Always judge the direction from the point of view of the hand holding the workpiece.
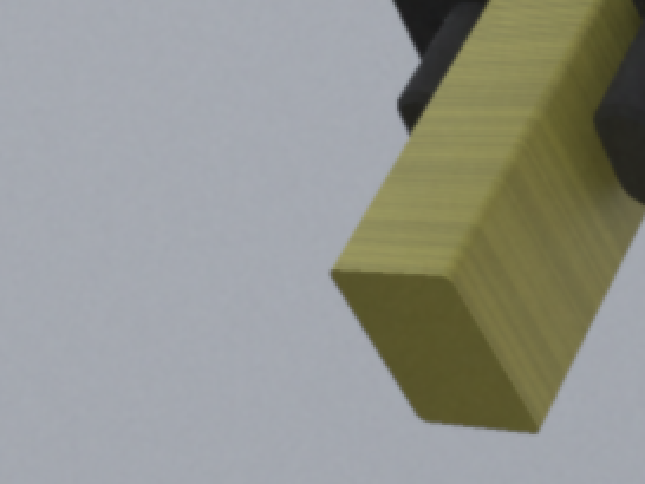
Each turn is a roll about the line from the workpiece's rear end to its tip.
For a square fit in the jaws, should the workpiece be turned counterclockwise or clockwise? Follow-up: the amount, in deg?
5° counterclockwise
